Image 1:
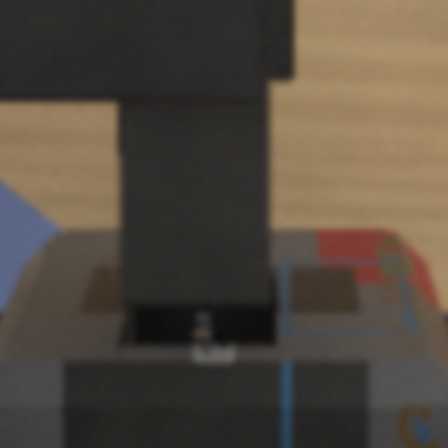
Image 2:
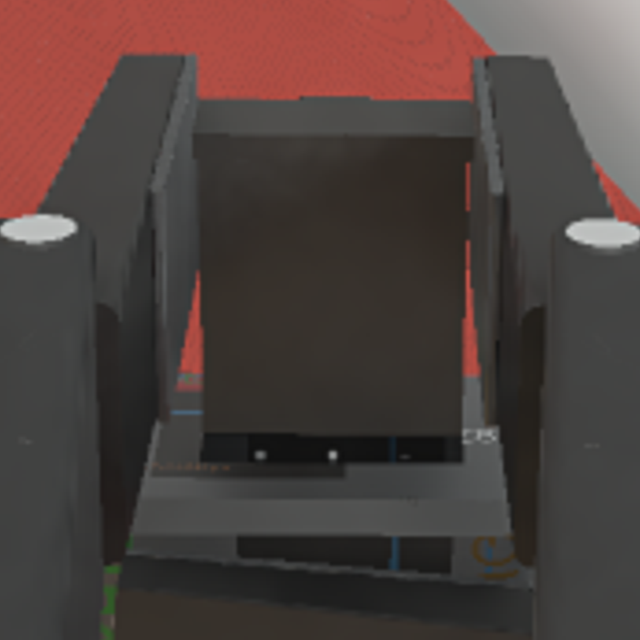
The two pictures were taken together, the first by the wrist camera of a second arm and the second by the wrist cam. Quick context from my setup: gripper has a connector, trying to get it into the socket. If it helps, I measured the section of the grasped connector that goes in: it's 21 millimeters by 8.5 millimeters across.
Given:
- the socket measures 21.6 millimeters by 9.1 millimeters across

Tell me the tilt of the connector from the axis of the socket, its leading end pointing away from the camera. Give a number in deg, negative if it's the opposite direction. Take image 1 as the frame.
0
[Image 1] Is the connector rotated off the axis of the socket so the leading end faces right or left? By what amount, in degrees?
0°
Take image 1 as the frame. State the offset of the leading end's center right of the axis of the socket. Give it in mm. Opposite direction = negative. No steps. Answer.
-0.1
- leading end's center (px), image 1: (199,272)
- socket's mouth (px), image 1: (201,309)
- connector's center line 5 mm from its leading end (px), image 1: (199,189)
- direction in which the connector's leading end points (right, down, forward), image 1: [0.00, 0.97, 0.25]
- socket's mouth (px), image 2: (332,439)
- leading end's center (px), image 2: (333,414)
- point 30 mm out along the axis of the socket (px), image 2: (333,93)
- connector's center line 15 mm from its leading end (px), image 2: (333,245)
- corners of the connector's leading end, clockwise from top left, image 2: (209,392), (458,394), (462,438), (202,436)
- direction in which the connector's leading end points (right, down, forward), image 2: [-0.01, 0.94, 0.34]
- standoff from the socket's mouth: 2.3 mm
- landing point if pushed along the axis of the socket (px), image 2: (333,439)
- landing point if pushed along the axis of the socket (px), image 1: (200,310)
